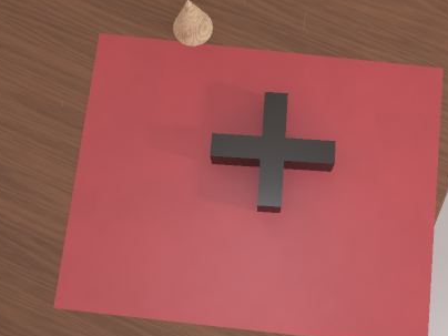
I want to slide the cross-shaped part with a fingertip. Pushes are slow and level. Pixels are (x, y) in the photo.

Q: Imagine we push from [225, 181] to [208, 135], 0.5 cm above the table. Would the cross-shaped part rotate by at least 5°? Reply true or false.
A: true

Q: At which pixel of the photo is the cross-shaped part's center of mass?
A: [272, 152]

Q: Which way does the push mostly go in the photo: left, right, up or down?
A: up
